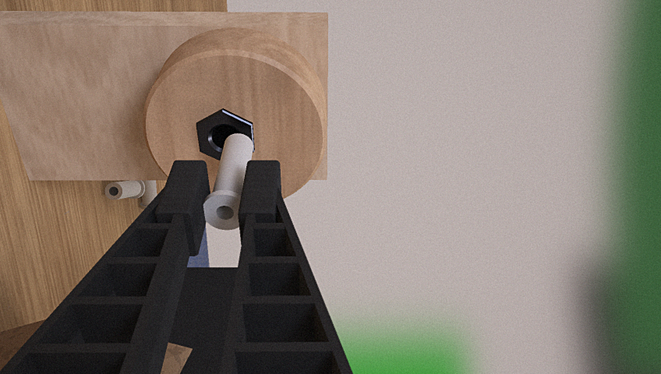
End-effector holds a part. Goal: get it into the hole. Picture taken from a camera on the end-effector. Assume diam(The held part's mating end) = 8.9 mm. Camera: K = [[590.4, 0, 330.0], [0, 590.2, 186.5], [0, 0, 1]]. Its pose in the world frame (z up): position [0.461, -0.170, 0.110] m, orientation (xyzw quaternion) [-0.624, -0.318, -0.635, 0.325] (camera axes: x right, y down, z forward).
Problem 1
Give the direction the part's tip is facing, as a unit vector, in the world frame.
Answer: [0.00, 1.00, 0.00]
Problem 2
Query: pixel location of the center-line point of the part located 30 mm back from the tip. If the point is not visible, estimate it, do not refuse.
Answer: (226, 205)
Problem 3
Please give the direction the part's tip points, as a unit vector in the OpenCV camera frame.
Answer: [-0.02, -0.59, 0.81]
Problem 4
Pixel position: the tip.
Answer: (238, 145)
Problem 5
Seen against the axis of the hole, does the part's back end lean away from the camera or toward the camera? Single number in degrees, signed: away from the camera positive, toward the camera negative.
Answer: 0
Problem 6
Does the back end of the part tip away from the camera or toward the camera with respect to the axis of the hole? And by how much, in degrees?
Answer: 0 degrees
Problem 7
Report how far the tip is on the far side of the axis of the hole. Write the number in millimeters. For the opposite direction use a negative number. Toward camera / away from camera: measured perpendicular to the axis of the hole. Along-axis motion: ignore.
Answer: -3.8
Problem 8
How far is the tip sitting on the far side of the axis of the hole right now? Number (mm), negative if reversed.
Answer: -3.8
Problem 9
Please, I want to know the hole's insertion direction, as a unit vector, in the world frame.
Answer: [0.00, 1.00, 0.00]
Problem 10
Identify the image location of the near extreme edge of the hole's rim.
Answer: (228, 126)
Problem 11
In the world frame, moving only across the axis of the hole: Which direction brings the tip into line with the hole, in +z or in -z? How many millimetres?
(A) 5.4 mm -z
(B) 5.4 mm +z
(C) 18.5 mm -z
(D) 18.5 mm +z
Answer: A
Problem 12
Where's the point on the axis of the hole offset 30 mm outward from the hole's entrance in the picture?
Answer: (211, 194)
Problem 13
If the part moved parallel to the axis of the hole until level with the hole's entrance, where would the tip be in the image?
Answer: (241, 132)
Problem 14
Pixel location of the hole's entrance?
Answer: (225, 138)
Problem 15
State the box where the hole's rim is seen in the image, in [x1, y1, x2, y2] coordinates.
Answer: [211, 126, 239, 150]
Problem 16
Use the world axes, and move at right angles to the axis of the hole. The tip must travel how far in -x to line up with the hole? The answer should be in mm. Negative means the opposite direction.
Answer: -2.4
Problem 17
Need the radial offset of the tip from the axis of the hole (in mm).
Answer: 5.9 mm
